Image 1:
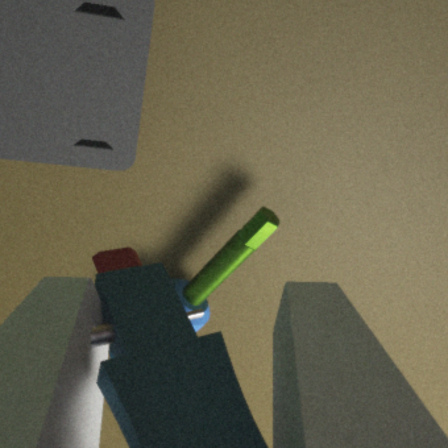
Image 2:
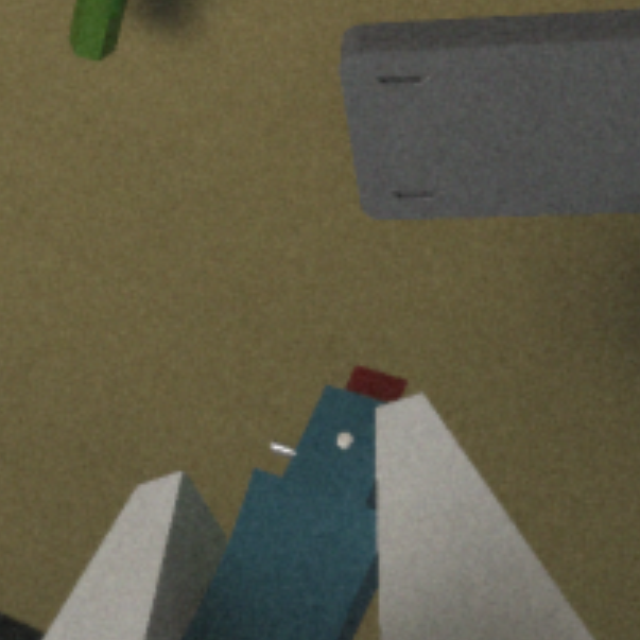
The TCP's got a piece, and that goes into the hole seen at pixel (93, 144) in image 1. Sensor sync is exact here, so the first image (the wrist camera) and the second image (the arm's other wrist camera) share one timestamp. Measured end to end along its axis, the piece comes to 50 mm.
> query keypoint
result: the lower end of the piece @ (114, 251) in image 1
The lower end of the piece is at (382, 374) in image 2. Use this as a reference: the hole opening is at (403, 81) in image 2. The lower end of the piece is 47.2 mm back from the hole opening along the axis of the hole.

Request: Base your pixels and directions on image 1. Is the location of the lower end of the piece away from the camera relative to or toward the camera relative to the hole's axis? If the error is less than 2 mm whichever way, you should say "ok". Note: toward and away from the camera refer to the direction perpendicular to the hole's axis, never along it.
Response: toward

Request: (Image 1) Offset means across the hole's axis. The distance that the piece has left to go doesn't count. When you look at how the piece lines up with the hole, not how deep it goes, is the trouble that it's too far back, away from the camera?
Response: No
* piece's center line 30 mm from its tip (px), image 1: (185, 418)
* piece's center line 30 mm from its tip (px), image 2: (291, 586)
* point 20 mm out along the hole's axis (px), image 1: (92, 195)

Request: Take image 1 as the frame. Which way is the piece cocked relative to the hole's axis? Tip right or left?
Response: left

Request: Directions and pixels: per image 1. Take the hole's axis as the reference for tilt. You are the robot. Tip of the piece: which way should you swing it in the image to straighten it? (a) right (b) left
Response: a
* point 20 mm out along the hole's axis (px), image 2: (402, 172)
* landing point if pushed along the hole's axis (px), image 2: (387, 123)

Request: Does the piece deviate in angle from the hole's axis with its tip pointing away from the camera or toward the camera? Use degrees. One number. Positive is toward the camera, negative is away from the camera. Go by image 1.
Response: 7

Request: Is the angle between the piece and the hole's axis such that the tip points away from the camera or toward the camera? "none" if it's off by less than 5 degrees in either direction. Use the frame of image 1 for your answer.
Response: toward
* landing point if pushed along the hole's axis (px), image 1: (111, 106)
